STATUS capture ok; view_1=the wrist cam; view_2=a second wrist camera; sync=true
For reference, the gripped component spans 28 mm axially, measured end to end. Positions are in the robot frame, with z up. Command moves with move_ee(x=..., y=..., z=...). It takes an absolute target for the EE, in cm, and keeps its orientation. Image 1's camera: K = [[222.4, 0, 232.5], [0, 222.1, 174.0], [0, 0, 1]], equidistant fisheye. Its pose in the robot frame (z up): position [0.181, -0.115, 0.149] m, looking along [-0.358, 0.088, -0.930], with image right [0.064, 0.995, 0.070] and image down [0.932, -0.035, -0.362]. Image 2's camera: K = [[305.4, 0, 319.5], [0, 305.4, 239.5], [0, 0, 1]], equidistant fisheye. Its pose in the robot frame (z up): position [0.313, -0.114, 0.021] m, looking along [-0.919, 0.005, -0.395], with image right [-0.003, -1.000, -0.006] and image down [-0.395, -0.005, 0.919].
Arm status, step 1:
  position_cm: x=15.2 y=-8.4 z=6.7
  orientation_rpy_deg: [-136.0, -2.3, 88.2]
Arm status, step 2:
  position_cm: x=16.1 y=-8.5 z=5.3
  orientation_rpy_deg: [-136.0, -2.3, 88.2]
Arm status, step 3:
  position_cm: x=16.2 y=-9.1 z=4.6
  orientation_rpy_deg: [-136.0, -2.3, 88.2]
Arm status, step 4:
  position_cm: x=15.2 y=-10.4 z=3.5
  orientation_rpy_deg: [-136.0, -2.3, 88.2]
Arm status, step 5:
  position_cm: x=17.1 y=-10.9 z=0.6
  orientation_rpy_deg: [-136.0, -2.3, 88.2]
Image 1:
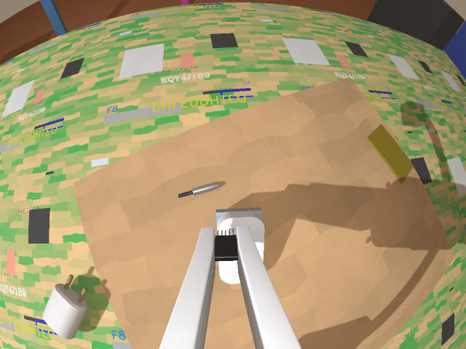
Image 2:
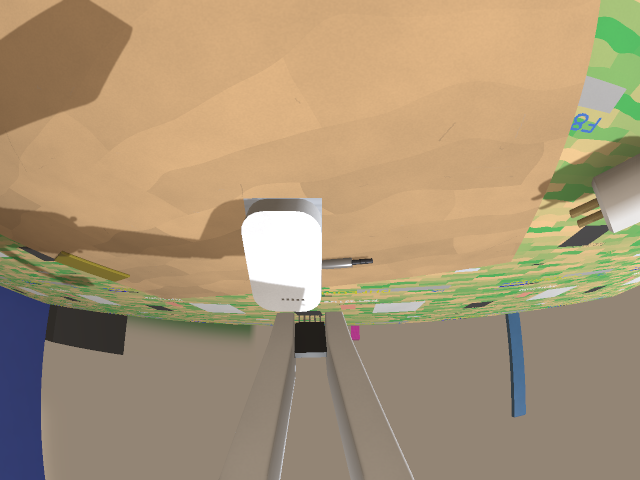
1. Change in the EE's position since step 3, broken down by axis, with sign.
x=0.9 y=-1.8 z=-4.0
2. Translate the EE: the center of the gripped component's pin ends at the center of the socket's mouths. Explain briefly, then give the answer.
Now at x=17.1 y=-10.9 z=0.6
Move by x=-0.2 y=0.9 z=-0.8
x: 17.1 - 0.2 = 16.9
y: -10.9 + 0.9 = -10.0
z: 0.6 - 0.8 = -0.2
=> move_ee(x=16.9, y=-10.0, z=-0.2)
